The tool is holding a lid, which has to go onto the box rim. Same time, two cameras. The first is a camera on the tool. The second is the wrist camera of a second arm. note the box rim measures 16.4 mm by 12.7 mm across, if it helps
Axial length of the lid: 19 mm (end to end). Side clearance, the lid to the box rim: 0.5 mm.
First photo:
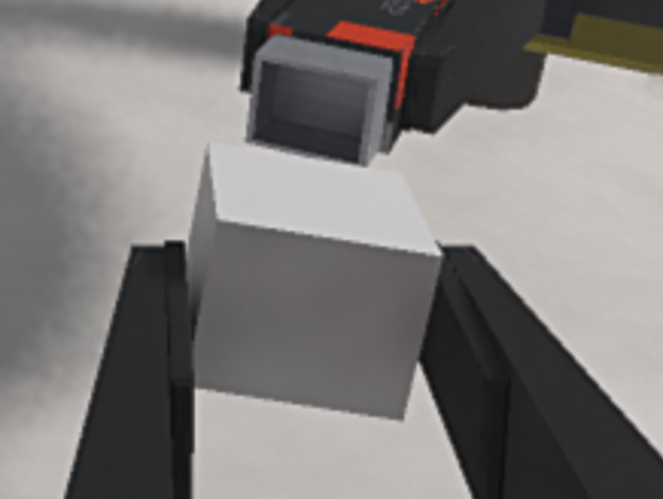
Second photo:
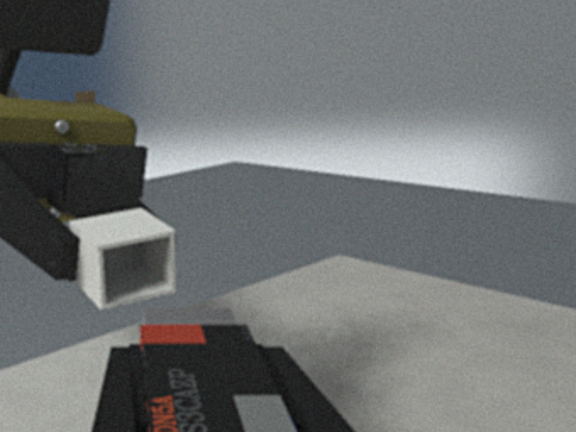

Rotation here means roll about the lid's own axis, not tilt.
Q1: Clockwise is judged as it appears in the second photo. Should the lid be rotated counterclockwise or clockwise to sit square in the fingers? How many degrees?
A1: Clockwise, 10 degrees
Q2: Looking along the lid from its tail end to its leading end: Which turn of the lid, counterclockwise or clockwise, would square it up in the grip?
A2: Counterclockwise
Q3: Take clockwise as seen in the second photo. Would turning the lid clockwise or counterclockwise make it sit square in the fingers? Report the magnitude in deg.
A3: Clockwise, 10 degrees
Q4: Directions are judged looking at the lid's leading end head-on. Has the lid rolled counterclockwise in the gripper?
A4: Yes
